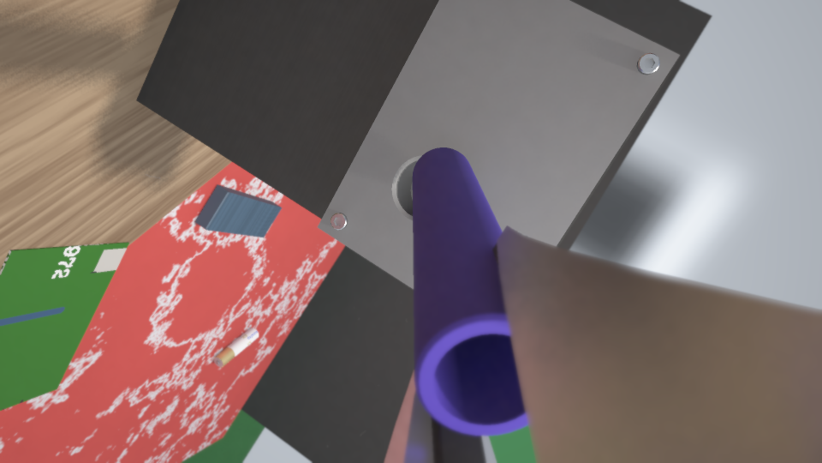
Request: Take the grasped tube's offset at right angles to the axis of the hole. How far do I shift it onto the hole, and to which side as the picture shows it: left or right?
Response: 6.1 mm to the left
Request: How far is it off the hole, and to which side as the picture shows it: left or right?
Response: 6.1 mm to the right
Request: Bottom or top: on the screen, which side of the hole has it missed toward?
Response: top
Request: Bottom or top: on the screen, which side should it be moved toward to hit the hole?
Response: bottom
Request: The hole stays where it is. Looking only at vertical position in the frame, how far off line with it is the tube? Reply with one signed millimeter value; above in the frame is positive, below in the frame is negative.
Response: +3.2 mm
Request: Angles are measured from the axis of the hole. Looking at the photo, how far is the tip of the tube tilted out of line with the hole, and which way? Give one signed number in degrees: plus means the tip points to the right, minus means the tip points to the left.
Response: -13°
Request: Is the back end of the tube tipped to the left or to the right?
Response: right
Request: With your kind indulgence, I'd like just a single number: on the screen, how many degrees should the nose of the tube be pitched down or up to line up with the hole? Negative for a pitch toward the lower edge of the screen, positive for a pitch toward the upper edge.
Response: -18°
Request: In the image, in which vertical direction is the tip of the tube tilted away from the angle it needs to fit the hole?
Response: Up
